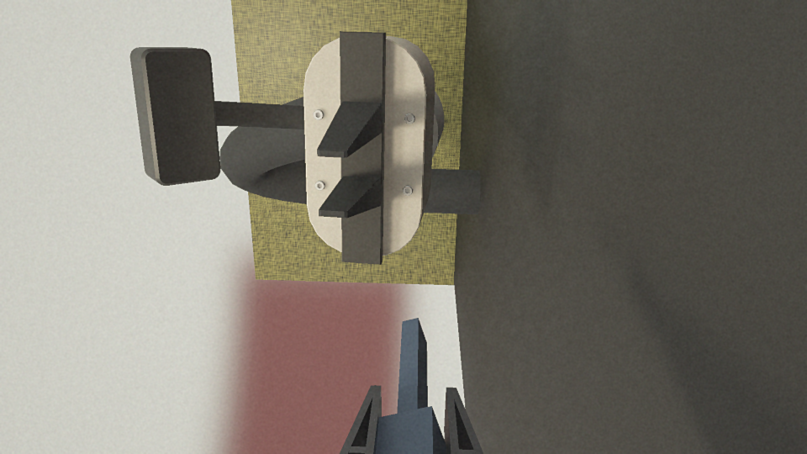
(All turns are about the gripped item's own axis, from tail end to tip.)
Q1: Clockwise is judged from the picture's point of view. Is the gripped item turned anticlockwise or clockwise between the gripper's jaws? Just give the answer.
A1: anticlockwise

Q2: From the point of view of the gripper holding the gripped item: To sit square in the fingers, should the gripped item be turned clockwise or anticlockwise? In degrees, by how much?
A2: clockwise, 17°

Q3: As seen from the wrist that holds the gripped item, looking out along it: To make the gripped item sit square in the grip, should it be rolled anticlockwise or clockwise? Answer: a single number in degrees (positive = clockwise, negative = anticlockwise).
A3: 17
